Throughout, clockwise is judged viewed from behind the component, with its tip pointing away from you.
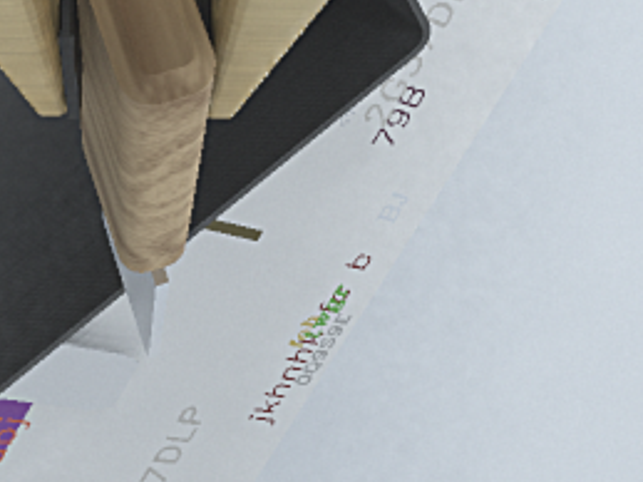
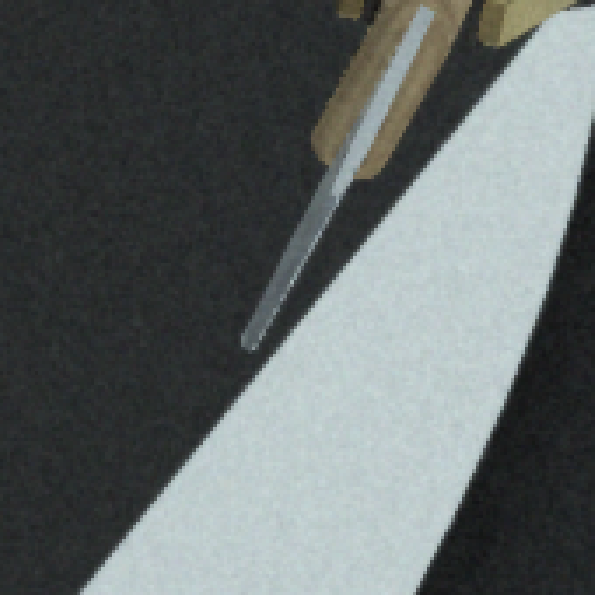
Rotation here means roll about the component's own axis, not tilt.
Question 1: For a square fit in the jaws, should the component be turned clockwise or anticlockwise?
Clockwise
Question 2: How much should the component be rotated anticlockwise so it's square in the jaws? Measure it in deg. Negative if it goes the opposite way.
-19
